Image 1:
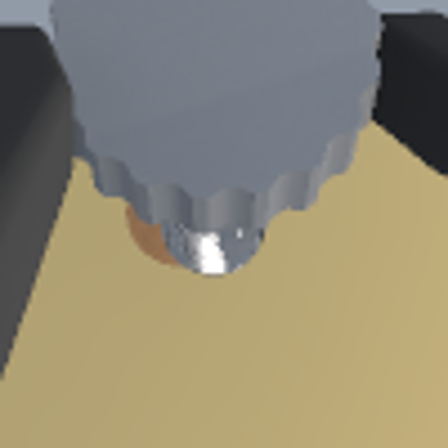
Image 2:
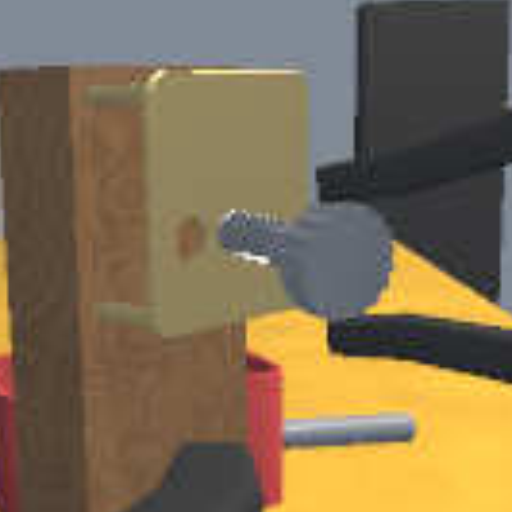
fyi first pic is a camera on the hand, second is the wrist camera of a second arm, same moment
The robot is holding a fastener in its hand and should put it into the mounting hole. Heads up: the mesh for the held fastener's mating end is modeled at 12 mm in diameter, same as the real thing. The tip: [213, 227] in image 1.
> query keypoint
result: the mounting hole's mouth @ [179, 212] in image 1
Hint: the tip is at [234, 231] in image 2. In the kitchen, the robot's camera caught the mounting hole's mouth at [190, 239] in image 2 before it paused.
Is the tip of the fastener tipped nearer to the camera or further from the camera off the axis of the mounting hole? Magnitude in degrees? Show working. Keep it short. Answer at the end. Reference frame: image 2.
If it were straight, the fastener would be seen about 51° from end-on
It's seen about 36° from end-on
Its tail end leans 51 - 36 = 15° nearer to the camera, so its tip points further from the camera
Answer: 15° further

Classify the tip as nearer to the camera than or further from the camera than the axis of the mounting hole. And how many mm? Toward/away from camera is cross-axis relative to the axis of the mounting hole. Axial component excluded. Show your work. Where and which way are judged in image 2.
Tip at [234, 231], mounting hole at [190, 239]
Gap along the axis ≈ 13.5 mm
Pushed straight in, it lands at [196, 229]
Its miss has a component of 5.1 px further from the camera
Scale that way ≈ 2.31 px/mm
Offset = 5.1 / 2.31 = 2.2 mm
Answer: 2.2 mm further

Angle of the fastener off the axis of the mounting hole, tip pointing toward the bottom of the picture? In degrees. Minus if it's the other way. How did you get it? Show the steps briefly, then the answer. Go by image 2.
Tip at [234, 231]
30 mm back along its center line: [301, 250]
If it were straight, that would be at [324, 236]
The difference has a component of 15.1 px toward the bottom of the picture
At about 3.97 px/mm, that's 15.1 / 3.97 = 3.8 mm
Its tail end leans asin(3.8 / 30) = 7° that way, so its tip points toward the top of the picture
Answer: -7
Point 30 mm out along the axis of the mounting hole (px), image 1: [203, 195]
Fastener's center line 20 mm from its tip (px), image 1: [214, 163]
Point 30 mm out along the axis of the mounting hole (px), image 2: [276, 245]
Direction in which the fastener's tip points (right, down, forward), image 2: [-0.52, -0.27, 0.81]
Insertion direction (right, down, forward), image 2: [-0.74, -0.13, 0.66]
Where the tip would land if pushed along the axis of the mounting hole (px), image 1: [202, 232]

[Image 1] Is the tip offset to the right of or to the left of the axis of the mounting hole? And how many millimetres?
2.7 mm right

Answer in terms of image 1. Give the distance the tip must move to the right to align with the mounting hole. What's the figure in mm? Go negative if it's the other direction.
-2.7

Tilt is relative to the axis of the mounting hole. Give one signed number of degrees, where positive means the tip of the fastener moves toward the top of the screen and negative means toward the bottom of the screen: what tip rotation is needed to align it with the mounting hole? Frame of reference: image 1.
16

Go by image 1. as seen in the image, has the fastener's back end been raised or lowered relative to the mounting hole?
it's been raised.
